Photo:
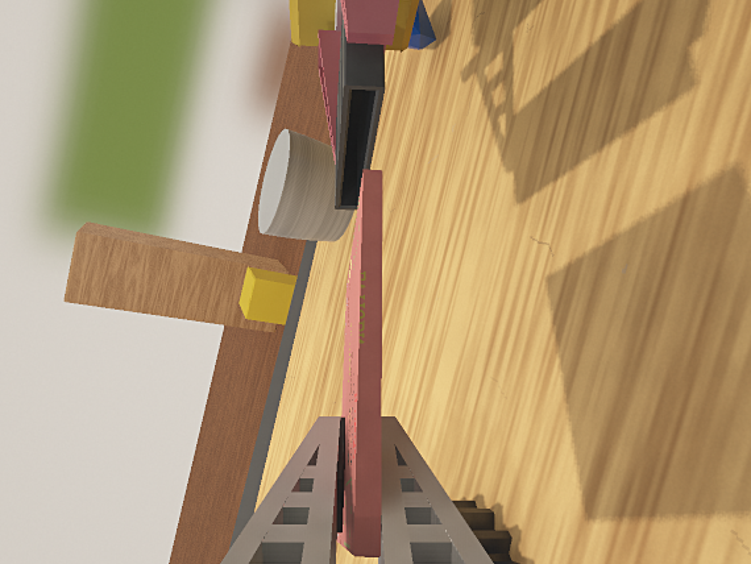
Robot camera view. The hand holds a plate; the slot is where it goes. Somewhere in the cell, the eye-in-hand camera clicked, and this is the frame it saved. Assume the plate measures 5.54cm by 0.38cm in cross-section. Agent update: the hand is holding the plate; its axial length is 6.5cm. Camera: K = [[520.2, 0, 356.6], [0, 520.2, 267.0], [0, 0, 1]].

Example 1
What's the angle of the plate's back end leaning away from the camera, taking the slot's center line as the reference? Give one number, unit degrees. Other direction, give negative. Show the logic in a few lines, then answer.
If it were straight, the plate would be seen about 67° from end-on
It's seen about 61° from end-on
Its back end leans 67 - 61 = 6° towards the camera, so its leading end points away from the camera
Answer: -6
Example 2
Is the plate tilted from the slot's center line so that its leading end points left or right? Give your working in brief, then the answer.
Leading end at (361, 239)
50 mm back along its center line: (355, 459)
If it were straight, that would be at (361, 461)
The difference has a component of 6.5 px left
At about 4.93 px/mm, that's 6.5 / 4.93 = 1.3 mm
Its back end leans asin(1.3 / 50) = 1° that way, so its leading end points right
Answer: right
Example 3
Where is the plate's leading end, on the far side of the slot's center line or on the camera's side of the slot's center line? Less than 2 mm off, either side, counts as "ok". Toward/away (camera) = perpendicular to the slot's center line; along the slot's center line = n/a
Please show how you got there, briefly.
Leading end at (361, 239), slot at (355, 160)
Gap along the axis ≈ 26.1 mm
Pushed straight in, it lands at (360, 145)
Its miss has a component of 15.3 px towards the camera
Scale that way ≈ 2.06 px/mm
Offset = 15.3 / 2.06 = 7.4 mm
Answer: camera's side
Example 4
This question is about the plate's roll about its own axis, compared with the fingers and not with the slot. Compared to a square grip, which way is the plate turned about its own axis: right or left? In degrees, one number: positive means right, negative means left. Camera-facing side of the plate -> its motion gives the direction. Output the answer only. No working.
+4
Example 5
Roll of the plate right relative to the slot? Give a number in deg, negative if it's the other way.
0
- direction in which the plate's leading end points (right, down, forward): [0.03, -0.90, 0.44]
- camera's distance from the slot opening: 14.4 cm
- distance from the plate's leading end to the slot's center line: 7.6 mm
